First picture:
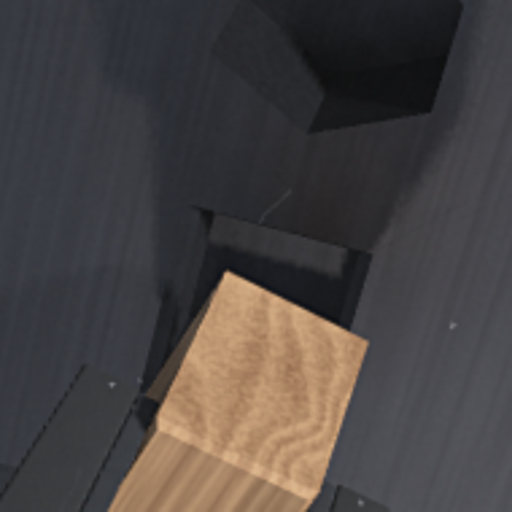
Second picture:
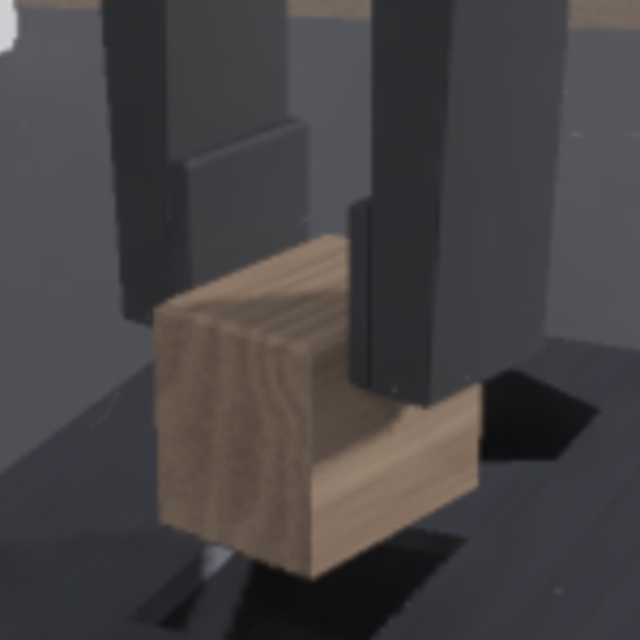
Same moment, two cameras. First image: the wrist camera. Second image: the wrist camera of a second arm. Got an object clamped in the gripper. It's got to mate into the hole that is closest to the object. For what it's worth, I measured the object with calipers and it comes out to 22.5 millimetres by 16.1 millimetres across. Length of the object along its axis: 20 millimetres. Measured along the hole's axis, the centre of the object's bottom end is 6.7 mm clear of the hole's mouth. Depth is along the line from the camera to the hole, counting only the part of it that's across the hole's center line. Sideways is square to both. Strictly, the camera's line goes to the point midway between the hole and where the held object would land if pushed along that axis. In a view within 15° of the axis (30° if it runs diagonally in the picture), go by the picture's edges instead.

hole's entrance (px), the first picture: (253, 324)
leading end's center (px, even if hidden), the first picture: (250, 375)
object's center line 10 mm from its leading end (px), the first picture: (218, 452)
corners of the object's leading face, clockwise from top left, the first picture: (231, 273), (361, 338), (268, 471), (140, 411)
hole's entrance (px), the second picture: (301, 577)
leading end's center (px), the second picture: (320, 510)
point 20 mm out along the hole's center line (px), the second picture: (300, 360)
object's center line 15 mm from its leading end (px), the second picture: (319, 344)
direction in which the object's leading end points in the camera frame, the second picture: [0.04, 0.94, 0.35]
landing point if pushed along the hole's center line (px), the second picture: (320, 581)
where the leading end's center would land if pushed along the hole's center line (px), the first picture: (269, 328)
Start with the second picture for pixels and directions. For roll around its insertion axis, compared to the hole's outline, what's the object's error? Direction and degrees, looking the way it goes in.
Clockwise 15°
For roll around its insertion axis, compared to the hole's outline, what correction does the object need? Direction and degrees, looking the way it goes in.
Counterclockwise 15°
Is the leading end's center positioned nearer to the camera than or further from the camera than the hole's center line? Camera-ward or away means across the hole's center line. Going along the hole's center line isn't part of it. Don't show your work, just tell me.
nearer
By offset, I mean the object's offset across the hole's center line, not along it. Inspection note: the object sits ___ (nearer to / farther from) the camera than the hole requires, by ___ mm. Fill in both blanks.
Nearer to, 0.7 mm
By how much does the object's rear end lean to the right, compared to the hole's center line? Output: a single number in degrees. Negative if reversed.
0
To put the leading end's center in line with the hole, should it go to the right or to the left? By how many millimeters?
left, 1.6 mm
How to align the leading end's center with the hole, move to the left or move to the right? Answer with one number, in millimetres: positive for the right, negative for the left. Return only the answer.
-1.6
